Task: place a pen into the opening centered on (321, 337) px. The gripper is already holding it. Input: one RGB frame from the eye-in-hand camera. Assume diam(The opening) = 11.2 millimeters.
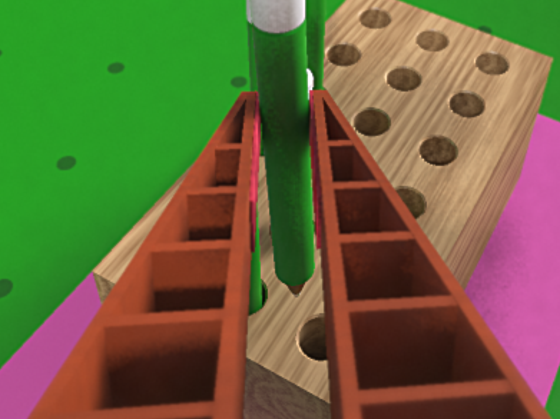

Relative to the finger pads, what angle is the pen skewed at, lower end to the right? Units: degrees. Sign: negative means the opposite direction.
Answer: 2
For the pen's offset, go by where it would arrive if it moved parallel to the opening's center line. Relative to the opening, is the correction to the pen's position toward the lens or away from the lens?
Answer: Toward the lens
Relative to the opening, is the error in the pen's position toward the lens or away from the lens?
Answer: Away from the lens
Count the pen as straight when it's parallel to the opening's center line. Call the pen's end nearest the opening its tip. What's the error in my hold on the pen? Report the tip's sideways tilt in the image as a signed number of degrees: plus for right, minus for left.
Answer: 2°
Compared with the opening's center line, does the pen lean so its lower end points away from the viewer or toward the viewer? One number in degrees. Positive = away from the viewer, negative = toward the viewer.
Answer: 0
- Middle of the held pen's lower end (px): (296, 295)
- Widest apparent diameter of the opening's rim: 47 px
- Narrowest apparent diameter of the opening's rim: 44 px
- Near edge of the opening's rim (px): (321, 359)
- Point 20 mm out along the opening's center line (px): (324, 290)
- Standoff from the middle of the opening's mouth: 6.8 mm
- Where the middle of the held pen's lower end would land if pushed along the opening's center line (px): (296, 311)
